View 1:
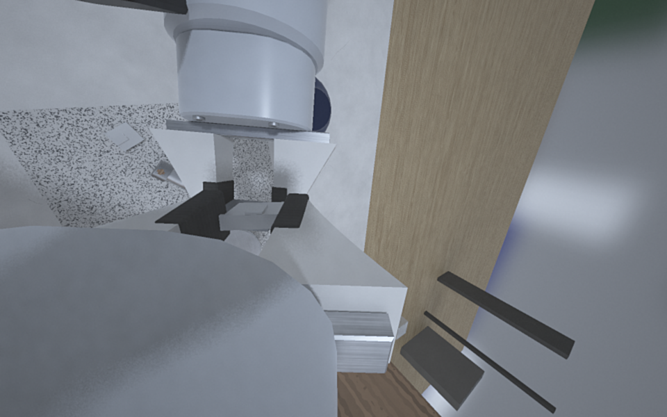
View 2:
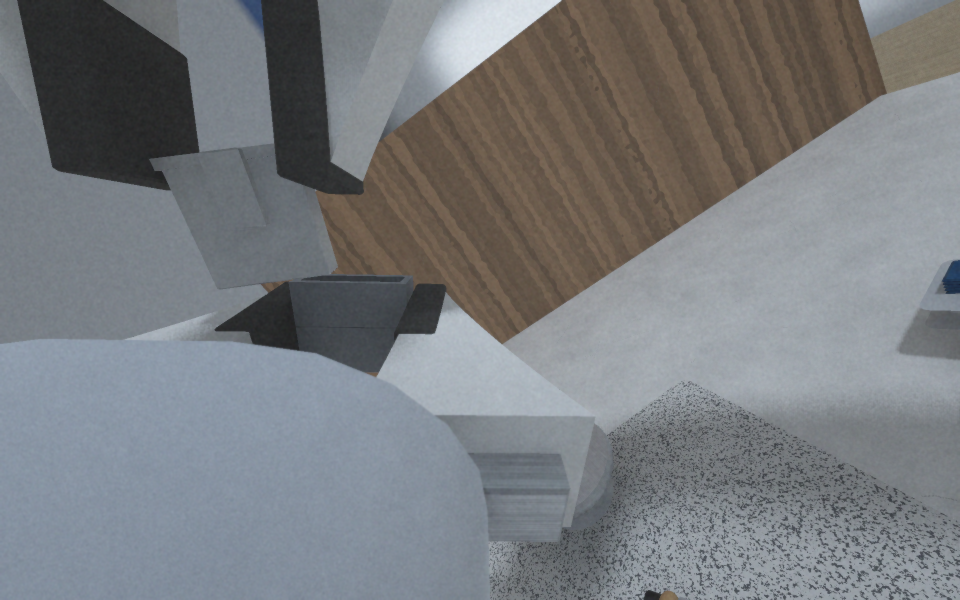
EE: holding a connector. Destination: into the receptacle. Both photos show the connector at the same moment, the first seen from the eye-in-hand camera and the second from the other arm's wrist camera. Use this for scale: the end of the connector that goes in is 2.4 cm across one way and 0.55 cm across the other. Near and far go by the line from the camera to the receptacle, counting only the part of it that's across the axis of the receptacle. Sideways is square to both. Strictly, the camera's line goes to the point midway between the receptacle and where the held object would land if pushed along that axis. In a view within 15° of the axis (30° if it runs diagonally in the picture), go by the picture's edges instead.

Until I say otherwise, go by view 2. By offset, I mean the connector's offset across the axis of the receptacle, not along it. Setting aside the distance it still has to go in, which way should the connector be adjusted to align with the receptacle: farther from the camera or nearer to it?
Farther

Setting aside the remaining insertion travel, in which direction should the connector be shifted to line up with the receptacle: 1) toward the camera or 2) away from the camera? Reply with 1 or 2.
2

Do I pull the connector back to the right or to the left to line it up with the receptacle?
right

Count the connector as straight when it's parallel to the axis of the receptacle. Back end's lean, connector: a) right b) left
b

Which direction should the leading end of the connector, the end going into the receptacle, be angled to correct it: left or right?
left
